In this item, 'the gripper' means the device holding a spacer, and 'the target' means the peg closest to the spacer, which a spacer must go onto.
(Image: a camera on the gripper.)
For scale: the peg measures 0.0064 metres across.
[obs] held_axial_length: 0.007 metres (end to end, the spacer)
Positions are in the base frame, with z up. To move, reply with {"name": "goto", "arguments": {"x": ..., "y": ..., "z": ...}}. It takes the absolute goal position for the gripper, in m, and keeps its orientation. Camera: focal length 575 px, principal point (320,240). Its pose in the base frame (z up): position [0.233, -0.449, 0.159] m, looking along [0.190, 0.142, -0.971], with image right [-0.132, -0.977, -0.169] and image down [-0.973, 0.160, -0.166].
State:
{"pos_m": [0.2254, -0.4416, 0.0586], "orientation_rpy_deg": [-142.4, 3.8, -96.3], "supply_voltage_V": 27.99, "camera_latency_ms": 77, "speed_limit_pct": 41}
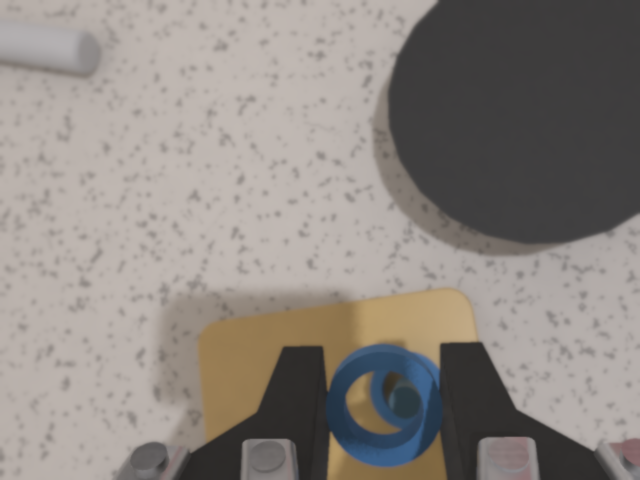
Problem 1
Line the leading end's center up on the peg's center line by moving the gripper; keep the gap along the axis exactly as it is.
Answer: {"name": "goto", "arguments": {"x": 0.2223, "y": -0.4444, "z": 0.0586}}
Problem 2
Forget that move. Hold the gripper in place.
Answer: {"name": "goto", "arguments": {"x": 0.2254, "y": -0.4416, "z": 0.0586}}
